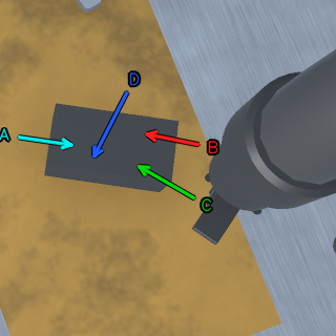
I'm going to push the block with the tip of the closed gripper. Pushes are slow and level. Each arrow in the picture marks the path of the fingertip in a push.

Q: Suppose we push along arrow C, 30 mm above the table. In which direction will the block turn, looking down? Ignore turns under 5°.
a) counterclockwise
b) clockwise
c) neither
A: c
